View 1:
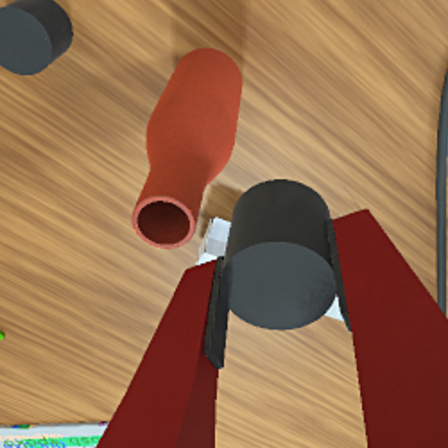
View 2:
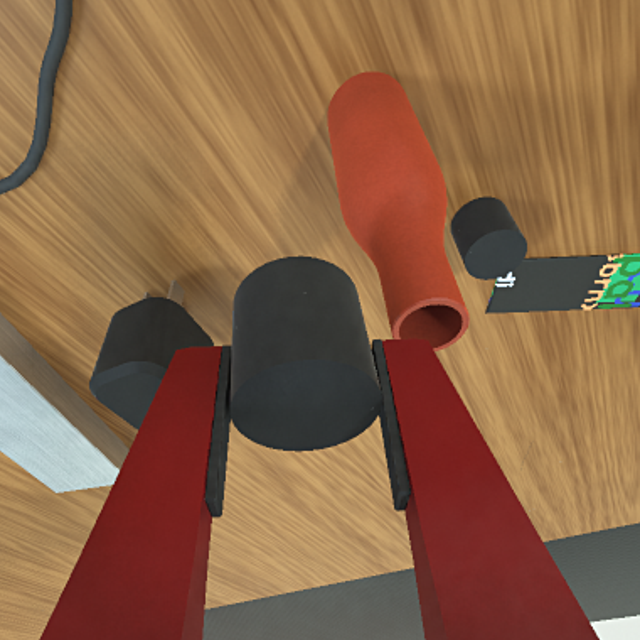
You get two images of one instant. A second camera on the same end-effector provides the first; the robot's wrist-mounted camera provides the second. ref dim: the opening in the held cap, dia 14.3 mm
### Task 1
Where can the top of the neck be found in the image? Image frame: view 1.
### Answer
(163, 223)
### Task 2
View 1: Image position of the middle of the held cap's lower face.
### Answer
(281, 221)
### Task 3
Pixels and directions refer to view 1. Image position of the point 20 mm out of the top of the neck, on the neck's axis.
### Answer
(142, 290)
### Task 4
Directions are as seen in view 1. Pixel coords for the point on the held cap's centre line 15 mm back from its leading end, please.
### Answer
(278, 271)
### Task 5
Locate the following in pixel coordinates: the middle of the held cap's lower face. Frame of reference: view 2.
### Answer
(296, 306)
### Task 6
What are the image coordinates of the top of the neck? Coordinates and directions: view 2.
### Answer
(430, 328)
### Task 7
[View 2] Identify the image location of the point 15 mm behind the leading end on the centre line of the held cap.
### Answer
(303, 383)
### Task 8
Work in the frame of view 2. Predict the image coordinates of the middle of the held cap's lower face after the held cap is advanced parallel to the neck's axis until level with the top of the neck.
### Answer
(295, 299)
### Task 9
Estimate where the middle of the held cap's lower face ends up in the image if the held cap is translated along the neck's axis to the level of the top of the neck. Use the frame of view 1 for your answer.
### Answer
(281, 216)
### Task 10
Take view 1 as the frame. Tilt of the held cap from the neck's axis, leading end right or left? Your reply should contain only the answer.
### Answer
Right
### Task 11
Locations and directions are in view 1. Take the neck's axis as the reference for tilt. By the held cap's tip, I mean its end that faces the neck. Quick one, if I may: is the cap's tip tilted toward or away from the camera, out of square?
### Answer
Toward
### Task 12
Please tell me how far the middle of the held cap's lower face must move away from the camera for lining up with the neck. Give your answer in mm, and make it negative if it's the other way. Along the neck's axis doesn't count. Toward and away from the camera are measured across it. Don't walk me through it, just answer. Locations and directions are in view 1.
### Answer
5.6
